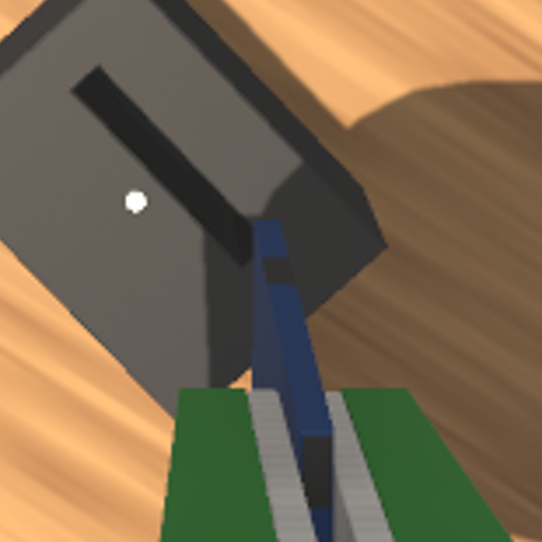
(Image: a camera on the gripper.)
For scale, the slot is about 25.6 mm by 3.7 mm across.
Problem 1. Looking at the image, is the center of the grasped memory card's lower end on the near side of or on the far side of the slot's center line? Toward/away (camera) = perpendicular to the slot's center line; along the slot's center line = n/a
Far side

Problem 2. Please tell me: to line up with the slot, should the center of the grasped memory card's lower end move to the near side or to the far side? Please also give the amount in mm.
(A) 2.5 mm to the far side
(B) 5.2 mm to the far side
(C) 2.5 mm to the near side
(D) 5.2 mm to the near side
D

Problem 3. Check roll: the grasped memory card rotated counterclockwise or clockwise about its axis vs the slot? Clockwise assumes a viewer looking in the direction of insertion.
Clockwise

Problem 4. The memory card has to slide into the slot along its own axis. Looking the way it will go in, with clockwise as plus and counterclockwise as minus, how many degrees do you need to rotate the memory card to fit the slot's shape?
-43°
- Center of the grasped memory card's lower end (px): [265, 361]
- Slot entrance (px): [170, 168]
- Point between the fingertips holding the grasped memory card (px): [294, 497]
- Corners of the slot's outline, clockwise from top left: [72, 91], [98, 67], [268, 245], [242, 268]
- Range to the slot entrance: 16.4 cm
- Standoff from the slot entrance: 31.5 mm
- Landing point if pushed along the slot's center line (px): [235, 209]
